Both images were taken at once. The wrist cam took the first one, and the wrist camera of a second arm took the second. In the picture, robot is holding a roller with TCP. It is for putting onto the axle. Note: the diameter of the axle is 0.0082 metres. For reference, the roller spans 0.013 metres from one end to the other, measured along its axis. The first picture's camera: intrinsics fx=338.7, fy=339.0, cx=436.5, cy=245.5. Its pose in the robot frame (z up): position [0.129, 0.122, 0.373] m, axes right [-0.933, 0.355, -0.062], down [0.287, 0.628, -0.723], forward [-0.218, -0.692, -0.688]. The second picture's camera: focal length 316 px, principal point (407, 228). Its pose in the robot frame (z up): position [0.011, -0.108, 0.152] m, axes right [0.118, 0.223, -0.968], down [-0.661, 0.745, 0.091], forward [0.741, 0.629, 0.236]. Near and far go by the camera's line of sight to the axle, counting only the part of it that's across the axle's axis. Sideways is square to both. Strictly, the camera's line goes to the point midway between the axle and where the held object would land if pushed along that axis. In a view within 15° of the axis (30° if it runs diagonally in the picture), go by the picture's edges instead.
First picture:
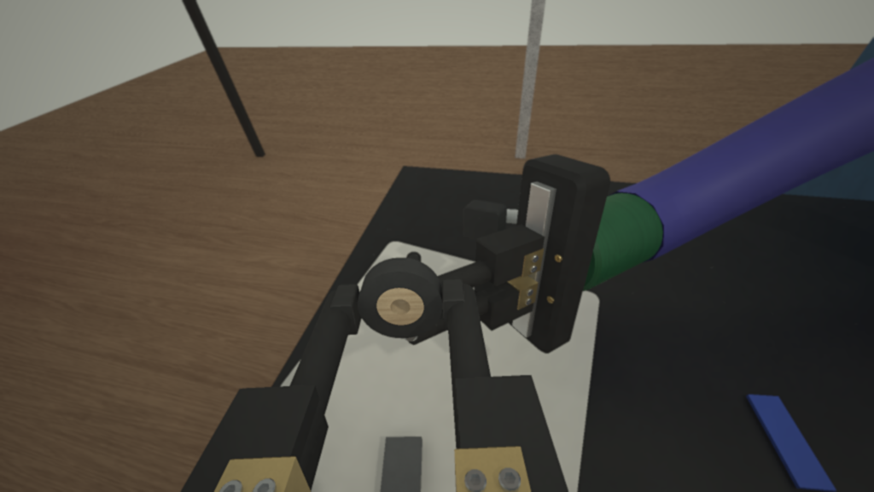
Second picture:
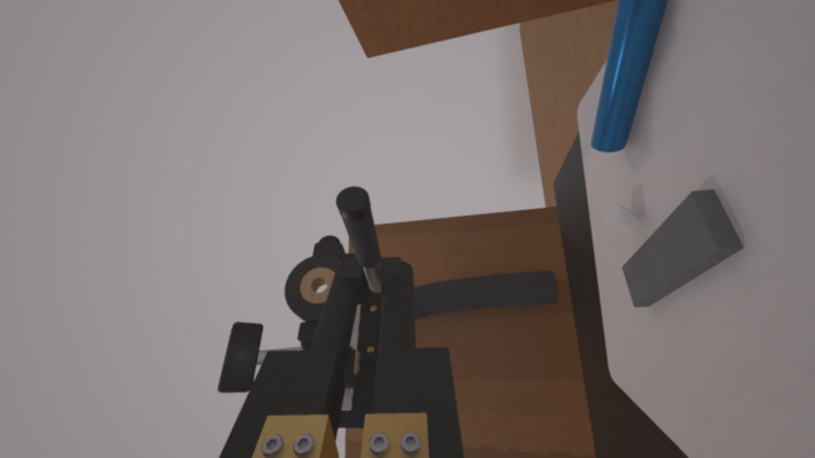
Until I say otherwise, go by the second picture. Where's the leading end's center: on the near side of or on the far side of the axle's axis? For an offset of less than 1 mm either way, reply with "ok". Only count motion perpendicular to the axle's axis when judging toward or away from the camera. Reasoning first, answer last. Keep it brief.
The second picture: leading end at (319, 284), axle at (377, 286)
The first picture: leading end at (402, 290), axle at (410, 338)
Let g be the gap along the axis, d the offset away from the second picture's camera, and s the offset to the right in the second picture
s ≈ -27.7 mm
In the second picture it looks -10.6 mm out along the axis: 0.36 g - 0.91 d - 0.2 s = -10.6
In the first picture it looks -22.4 mm out along the axis: 0.71 g - 0.29 d + 0.64 s = -22.4
Solving: g = 0.8 mm, d = 18.0 mm
=> Far side
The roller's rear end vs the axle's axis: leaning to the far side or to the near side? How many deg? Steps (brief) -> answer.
Leading end at (319, 284)
10 mm back along its center line: (323, 290)
If it were straight, that would be at (323, 290)
The difference has a component of 0.4 px to the far side
At about 1.55 px/mm, that's 0.4 / 1.55 = 0.3 mm
Its rear end leans asin(0.3 / 10) = 2° that way, so its leading end points to the near side
=> 2 deg to the far side
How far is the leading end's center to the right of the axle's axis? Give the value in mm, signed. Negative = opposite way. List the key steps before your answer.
Leading end at (319, 284), axle at (377, 286)
Gap along the axis ≈ 0.6 mm
Pushed straight on, it lands at (318, 284)
Its miss has a component of 51.4 px left
Scale that way ≈ 1.86 px/mm
Offset = 51.4 / 1.86 = 27.6 mm
=> -27.6
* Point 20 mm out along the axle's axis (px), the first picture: (408, 368)
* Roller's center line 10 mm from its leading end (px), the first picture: (400, 303)
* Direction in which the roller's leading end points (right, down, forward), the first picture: [-0.02, -0.49, 0.87]
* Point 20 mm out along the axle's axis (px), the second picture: (381, 298)
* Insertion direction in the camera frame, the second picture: [-0.02, -0.51, -0.86]
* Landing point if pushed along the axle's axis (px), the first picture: (402, 289)
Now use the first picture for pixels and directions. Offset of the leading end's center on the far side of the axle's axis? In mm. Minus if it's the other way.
-32.5
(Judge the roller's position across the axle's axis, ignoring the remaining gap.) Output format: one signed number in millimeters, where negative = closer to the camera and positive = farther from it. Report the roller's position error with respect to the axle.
-32.5
